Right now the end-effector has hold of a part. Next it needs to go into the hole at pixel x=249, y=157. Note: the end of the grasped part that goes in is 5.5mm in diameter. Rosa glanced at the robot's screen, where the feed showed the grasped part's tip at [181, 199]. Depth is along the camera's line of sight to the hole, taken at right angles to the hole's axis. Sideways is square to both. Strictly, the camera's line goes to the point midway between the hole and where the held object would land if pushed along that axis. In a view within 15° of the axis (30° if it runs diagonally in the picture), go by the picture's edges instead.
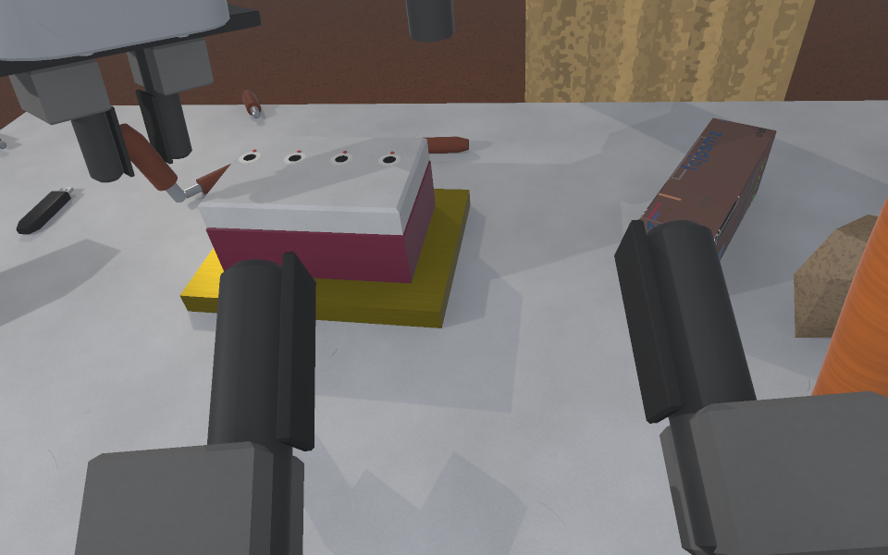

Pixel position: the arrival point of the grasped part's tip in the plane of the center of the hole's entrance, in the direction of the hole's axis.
[183, 203]
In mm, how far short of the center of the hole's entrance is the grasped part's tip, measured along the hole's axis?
2 mm
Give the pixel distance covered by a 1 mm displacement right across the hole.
2.1
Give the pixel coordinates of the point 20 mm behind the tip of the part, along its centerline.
[153, 166]
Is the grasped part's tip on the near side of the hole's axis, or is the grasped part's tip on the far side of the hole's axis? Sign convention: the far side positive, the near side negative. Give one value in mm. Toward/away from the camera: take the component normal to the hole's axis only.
-23
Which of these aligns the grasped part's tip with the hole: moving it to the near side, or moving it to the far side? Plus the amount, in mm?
far side, 23 mm
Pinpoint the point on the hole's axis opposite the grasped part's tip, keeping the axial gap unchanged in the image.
[248, 153]
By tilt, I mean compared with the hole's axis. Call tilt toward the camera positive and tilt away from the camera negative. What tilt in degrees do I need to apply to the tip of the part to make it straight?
+7°
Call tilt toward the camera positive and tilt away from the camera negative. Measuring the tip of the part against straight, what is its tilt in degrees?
-7°
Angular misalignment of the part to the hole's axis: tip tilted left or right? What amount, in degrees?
right, 14°
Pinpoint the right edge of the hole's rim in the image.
[256, 155]
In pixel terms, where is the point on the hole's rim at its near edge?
[251, 160]
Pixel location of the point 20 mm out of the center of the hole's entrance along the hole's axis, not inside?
[236, 119]
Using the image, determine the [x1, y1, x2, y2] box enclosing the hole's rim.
[243, 154, 256, 160]
